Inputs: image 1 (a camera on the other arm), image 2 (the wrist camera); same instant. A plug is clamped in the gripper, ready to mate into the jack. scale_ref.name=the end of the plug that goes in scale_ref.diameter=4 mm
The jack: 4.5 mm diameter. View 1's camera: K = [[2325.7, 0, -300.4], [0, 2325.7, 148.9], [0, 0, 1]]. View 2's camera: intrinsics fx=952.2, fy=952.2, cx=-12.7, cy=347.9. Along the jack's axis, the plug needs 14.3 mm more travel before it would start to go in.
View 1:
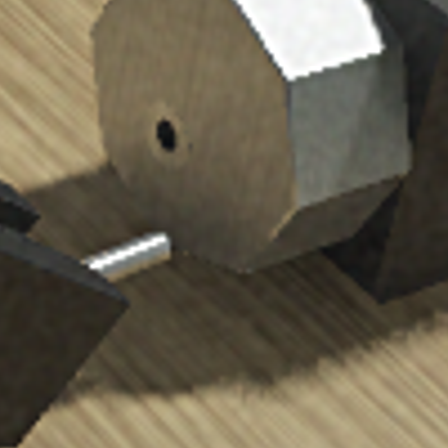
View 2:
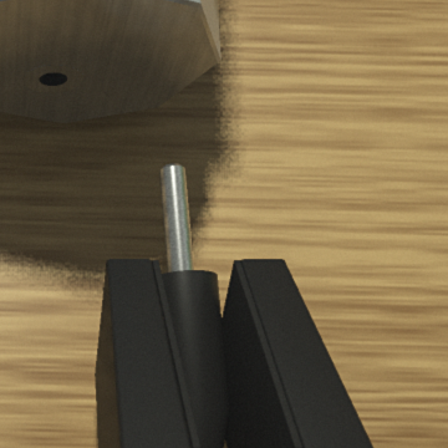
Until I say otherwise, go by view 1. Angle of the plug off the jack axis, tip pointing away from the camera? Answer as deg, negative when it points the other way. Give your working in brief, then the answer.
Tip at (163, 245)
10 mm back along its center line: (101, 269)
If it were straight, that would be at (99, 266)
The difference has a component of 1.0 px closer to the camera
At about 4.28 px/mm, that's 1.0 / 4.28 = 0.2 mm
Its tail end leans asin(0.2 / 10) = 1° that way, so its tip points farther from the camera
So: 1
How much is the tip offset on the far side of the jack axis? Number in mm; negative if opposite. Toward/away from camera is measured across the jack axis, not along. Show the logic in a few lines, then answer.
View 1: tip at (163, 245), jack at (167, 135)
View 2: tip at (171, 166), jack at (53, 79)
Let g be the gap along the axis, d the offset away from view 1's camera, and s the offset downward in view 1
s ≈ 13.5 mm
In view 1 it looks 4.6 mm out along the axis: 0.82 g + 0.57 d - 0.01 s = 4.6
In view 2 it looks 18.2 mm across the axis (right is positive): -0.75 d + 0.66 s = 18.2
Solving: g = 14.4 mm, d = -12.4 mm
So: -12.4
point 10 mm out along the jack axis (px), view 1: (106, 153)
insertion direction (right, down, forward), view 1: [0.88, -0.25, 0.40]
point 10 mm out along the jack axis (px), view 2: (54, 138)
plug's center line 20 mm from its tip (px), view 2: (182, 291)
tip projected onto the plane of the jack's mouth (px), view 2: (168, 81)
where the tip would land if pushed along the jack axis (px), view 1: (252, 215)
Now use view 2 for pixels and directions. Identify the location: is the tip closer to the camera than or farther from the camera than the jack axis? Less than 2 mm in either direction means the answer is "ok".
farther
